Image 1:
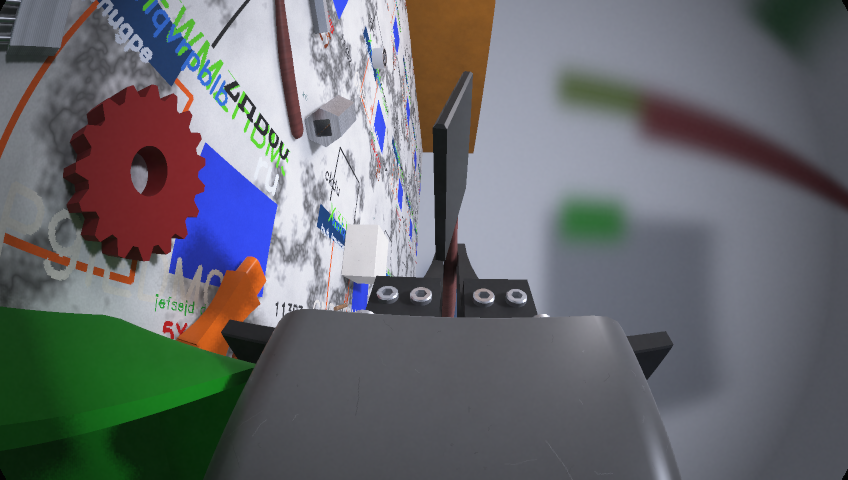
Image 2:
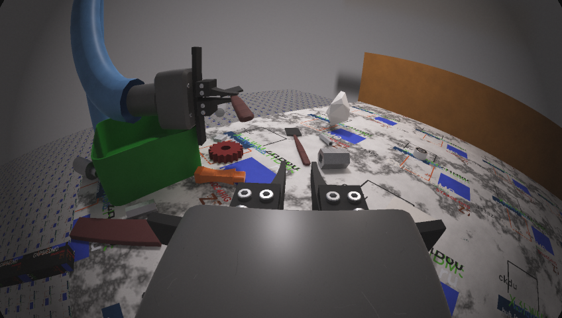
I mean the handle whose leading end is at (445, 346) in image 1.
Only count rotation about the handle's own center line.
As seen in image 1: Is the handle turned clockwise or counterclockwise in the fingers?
Clockwise
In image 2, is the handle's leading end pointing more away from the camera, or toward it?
Toward
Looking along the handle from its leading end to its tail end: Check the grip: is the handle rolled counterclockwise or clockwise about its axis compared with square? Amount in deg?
12.4° counterclockwise
